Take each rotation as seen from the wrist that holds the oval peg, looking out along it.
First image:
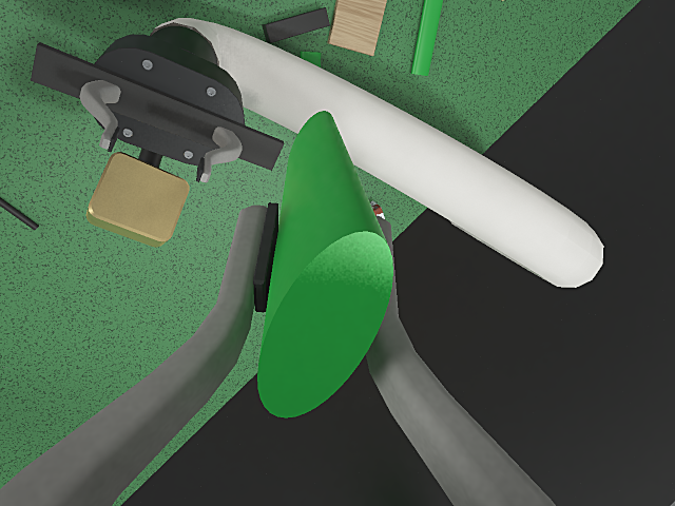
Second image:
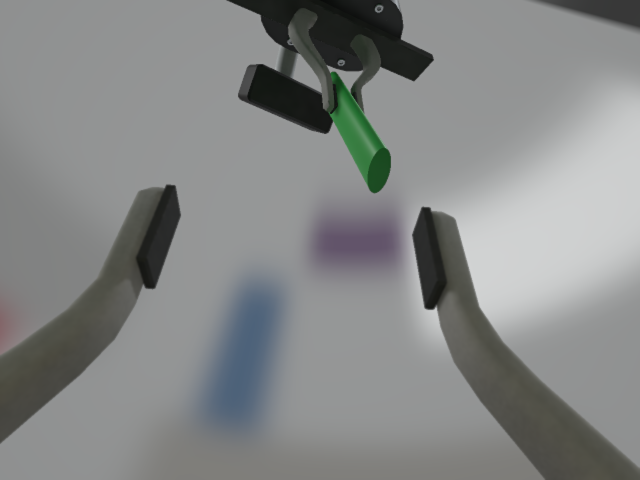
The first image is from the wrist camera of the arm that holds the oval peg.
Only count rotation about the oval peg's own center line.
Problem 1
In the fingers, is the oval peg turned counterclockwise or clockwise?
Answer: Clockwise
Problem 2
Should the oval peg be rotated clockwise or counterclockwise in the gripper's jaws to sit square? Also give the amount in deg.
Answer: Counterclockwise, 20°
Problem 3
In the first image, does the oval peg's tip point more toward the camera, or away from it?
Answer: Away
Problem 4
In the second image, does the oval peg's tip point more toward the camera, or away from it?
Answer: Toward
